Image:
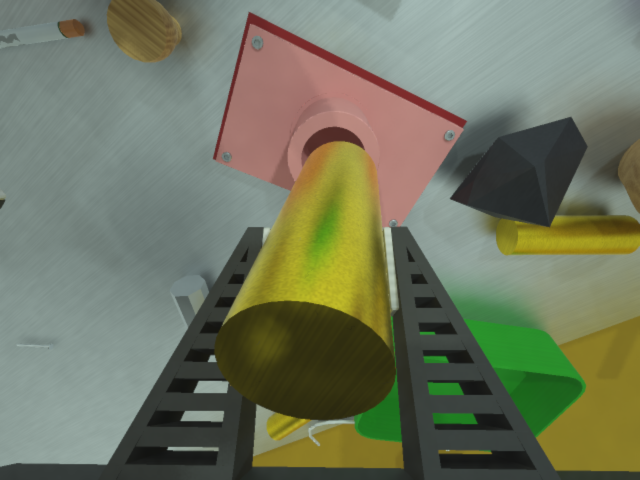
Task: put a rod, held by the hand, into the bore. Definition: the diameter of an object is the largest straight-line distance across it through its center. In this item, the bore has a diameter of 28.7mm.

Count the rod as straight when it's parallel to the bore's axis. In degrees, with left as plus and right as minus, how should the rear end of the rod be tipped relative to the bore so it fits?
-6°
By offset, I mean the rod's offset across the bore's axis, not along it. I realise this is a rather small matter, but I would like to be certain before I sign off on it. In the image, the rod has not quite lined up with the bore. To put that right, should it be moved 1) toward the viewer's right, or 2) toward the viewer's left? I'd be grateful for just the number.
2
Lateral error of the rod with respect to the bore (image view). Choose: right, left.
Right
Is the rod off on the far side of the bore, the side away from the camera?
No
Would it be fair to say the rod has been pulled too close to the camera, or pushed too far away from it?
pulled
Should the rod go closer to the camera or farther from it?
Farther
